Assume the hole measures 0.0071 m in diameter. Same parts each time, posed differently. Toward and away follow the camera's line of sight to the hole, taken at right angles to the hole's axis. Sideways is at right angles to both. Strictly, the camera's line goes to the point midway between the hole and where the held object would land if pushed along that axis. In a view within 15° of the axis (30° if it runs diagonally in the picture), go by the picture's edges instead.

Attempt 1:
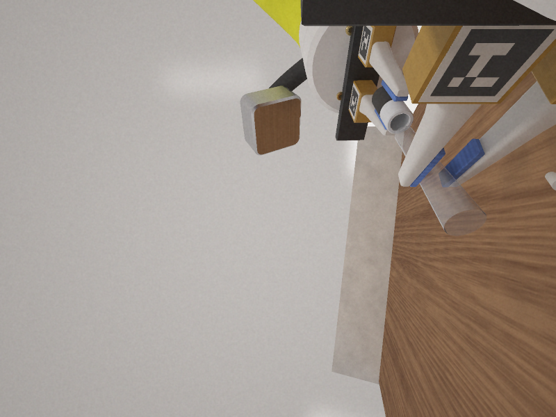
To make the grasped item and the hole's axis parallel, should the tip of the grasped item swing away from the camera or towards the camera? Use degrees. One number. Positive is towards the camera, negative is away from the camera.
4
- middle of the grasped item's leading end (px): [403, 133]
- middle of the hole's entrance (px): [400, 122]
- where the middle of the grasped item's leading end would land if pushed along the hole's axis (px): [401, 130]

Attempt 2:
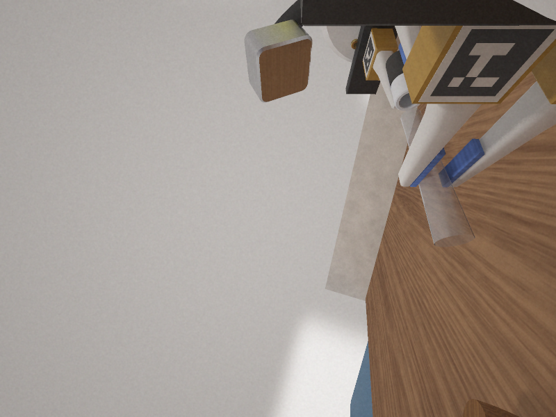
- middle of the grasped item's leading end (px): [410, 115]
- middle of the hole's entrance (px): [409, 100]
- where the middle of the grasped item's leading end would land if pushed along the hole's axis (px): [407, 103]

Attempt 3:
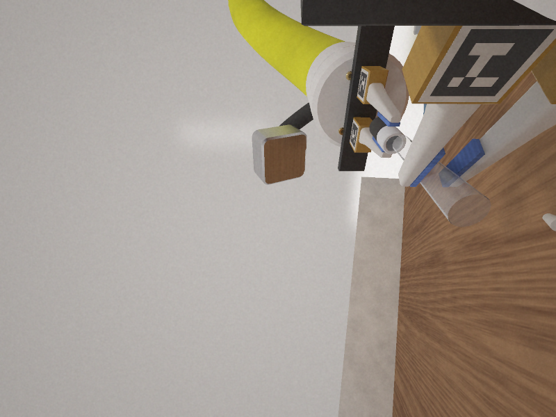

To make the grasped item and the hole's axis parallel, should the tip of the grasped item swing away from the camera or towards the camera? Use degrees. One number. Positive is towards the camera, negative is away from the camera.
2
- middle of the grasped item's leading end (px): [400, 143]
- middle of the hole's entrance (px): [394, 143]
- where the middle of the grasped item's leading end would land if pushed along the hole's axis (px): [393, 134]

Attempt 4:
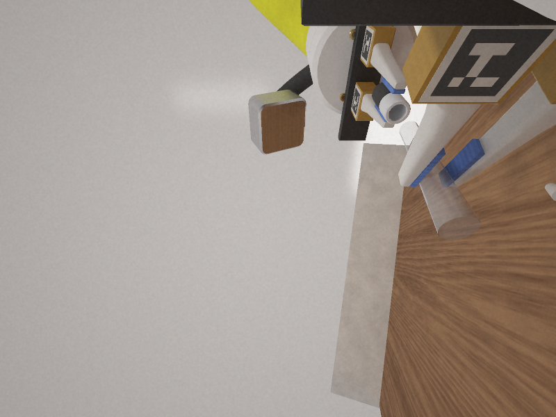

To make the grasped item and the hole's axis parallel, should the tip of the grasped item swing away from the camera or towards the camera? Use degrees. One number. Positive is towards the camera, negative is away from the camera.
-2
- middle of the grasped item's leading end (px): [408, 128]
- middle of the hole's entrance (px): [397, 113]
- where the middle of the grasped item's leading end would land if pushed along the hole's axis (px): [398, 115]

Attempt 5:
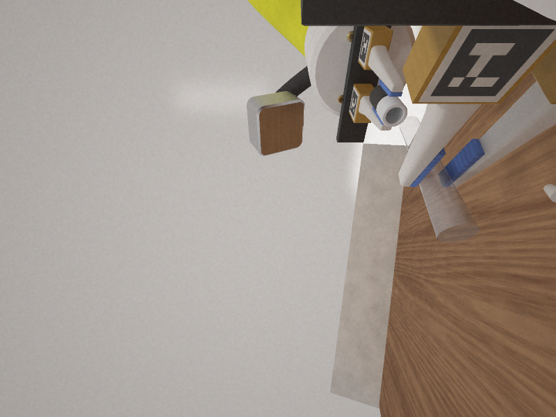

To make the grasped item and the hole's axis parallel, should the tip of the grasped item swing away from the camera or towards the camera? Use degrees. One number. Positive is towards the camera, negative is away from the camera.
-7
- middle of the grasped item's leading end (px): [408, 123]
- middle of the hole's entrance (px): [394, 115]
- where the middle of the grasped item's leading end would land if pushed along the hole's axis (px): [398, 110]

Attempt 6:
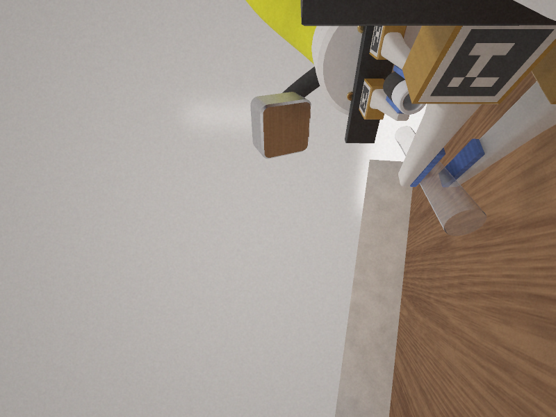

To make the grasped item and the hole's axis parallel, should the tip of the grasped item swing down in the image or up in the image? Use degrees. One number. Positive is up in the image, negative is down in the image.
-4
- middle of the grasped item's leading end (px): [403, 133]
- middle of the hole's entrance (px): [413, 101]
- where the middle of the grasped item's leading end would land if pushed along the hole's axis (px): [402, 132]

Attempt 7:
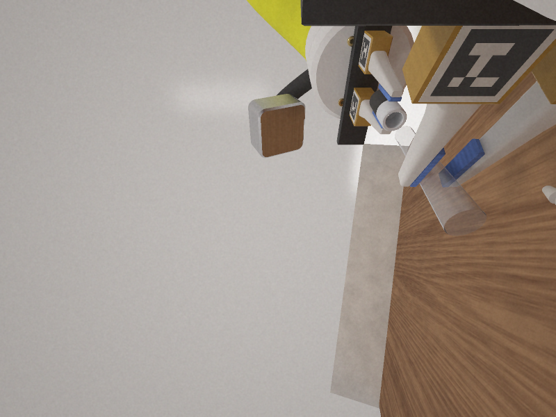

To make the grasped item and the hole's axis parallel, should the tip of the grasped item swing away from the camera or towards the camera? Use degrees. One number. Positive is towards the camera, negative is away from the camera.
0
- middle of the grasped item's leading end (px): [403, 133]
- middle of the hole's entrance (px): [394, 120]
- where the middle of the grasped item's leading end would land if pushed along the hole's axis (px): [394, 120]

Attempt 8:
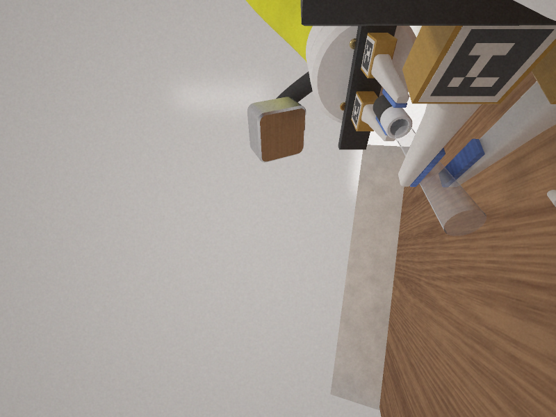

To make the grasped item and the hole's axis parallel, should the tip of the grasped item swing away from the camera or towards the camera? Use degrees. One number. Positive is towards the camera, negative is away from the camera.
0
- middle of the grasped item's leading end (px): [403, 133]
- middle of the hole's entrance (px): [399, 127]
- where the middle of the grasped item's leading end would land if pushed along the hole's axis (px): [399, 127]
